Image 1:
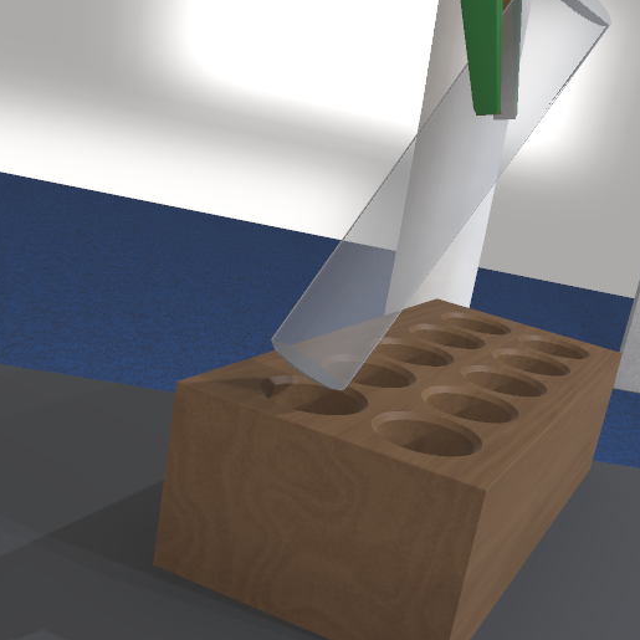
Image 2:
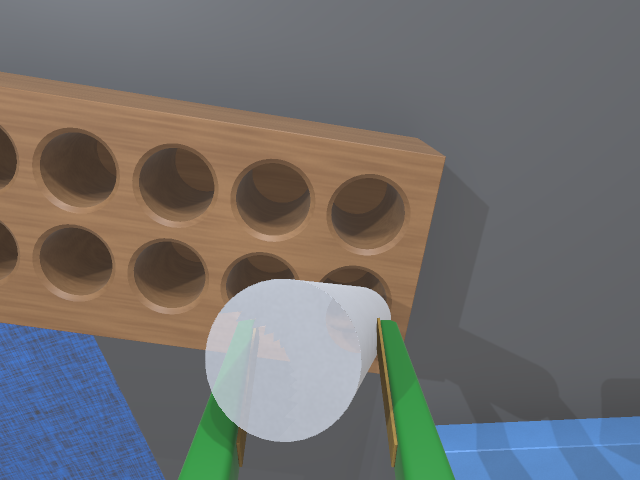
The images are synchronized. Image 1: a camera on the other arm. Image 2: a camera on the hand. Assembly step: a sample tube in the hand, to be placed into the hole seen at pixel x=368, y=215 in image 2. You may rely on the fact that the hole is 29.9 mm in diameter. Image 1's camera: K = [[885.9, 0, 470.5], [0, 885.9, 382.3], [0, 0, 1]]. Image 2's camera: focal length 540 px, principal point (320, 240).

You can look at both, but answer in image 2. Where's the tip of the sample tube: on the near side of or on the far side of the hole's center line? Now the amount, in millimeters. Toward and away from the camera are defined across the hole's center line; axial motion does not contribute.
Far side, 39.3 mm
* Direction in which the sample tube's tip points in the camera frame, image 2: [0.17, 0.09, 0.98]
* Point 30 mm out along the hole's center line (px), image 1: (448, 337)
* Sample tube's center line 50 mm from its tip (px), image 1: (402, 233)
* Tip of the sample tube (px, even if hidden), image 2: (358, 319)
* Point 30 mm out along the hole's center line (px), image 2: (376, 237)
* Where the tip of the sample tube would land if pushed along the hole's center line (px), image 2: (356, 310)
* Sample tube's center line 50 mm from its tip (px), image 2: (343, 327)
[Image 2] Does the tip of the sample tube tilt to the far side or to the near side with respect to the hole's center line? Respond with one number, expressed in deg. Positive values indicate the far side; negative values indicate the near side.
24.6
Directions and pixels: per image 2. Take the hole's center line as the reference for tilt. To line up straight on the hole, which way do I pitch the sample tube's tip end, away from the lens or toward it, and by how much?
Toward the lens, 24.6°
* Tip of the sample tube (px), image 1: (307, 365)
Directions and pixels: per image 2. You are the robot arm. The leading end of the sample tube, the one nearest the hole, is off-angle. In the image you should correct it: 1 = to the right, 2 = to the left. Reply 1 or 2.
2
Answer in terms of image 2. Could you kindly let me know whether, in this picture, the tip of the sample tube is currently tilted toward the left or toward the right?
The tip is tilted toward the right.
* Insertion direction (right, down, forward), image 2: [-0.01, -0.30, 0.95]
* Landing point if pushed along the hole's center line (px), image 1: (302, 393)
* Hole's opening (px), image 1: (427, 432)
